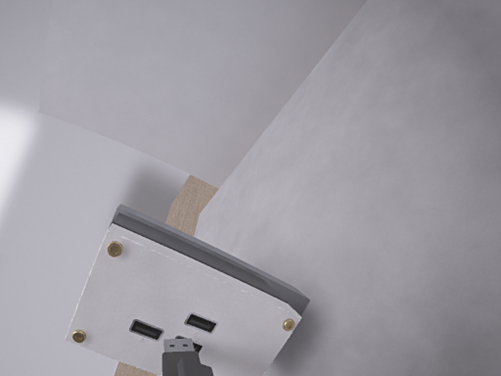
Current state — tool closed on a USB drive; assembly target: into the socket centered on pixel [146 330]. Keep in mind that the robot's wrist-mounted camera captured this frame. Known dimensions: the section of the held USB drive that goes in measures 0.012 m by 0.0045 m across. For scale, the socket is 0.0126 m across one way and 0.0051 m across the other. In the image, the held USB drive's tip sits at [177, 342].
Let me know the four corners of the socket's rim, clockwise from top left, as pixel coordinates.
[135, 320], [162, 331], [157, 340], [130, 330]
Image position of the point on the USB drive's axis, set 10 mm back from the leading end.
[179, 356]
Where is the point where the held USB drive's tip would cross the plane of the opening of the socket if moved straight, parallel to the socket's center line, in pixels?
[177, 341]
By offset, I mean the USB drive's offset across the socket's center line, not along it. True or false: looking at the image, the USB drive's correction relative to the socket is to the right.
False
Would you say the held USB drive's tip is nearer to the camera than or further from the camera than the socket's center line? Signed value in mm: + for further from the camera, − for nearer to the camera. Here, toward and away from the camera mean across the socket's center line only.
+7
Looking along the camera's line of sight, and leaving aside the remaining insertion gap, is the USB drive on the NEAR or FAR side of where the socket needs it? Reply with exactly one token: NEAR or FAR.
FAR
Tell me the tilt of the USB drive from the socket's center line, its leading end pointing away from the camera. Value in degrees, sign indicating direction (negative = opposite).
+1
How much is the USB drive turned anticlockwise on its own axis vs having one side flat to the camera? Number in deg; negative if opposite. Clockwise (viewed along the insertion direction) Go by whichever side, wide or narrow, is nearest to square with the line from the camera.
-7
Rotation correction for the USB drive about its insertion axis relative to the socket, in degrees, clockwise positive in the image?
+26
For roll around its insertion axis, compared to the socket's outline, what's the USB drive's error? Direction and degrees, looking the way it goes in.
Counterclockwise 26°
